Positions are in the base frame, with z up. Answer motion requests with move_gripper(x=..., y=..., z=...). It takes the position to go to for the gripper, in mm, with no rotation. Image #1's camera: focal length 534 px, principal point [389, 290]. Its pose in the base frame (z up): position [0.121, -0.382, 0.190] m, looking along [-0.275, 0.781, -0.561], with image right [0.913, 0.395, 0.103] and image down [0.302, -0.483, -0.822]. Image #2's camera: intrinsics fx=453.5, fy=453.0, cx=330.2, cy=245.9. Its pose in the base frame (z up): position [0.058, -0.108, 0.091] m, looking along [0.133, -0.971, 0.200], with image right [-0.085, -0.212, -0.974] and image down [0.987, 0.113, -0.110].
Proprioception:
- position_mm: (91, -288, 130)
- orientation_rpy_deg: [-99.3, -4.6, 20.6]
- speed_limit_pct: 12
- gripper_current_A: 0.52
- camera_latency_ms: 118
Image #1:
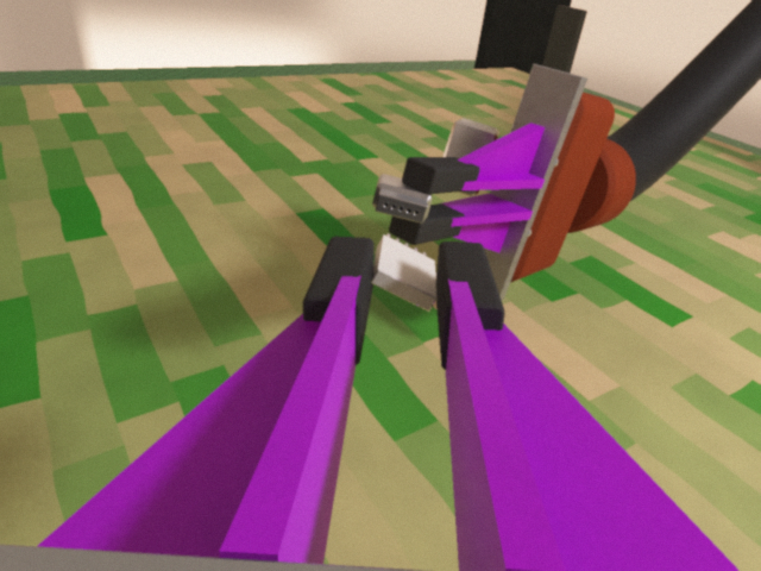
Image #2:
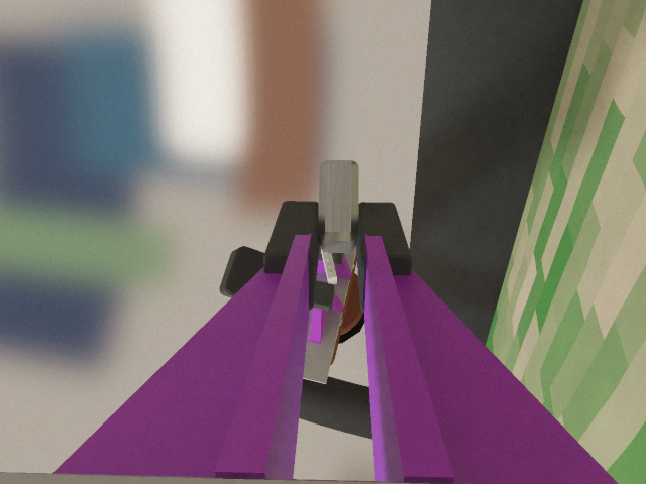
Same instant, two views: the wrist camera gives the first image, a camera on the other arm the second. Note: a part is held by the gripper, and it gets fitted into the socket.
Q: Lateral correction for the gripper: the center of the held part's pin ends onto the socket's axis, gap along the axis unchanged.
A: move_gripper(x=89, y=-289, z=127)
